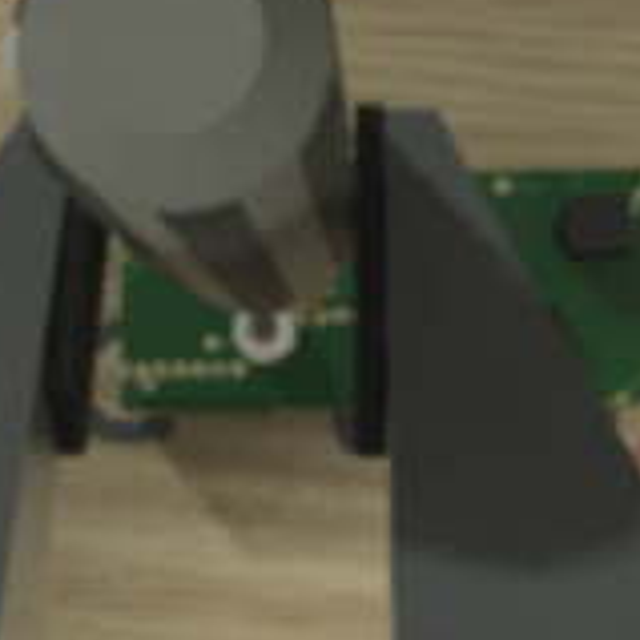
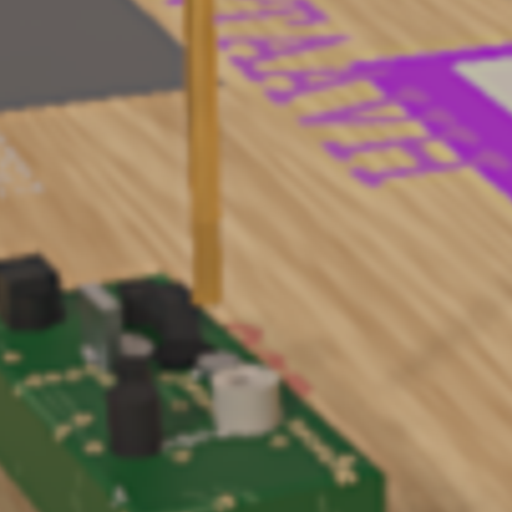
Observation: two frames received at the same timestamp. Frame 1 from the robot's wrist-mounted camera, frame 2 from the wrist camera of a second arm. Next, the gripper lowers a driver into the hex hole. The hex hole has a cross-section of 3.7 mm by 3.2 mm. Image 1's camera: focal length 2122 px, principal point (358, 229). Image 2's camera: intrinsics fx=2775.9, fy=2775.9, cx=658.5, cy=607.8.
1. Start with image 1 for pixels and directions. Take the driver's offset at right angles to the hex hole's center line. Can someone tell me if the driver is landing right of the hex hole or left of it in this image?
It's landing right of it.
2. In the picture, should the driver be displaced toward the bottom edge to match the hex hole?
Yes
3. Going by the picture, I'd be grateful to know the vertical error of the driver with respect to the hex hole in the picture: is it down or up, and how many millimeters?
Up, 2 mm
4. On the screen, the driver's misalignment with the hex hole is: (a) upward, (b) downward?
(a) upward
